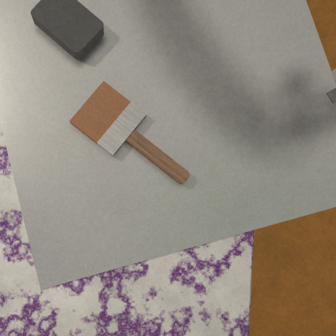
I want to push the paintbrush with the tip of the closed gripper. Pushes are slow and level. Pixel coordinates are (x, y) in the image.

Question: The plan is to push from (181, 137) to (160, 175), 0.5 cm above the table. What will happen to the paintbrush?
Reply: It slides, and turns clockwise by about 20° (seen from above).
